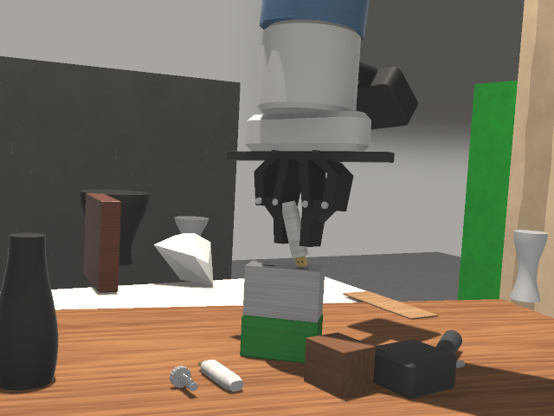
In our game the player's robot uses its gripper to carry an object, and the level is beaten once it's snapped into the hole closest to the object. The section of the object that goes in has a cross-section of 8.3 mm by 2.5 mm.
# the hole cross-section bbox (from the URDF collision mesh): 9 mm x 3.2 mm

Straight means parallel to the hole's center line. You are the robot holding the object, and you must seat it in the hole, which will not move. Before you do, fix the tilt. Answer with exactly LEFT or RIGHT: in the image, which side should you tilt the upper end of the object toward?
RIGHT
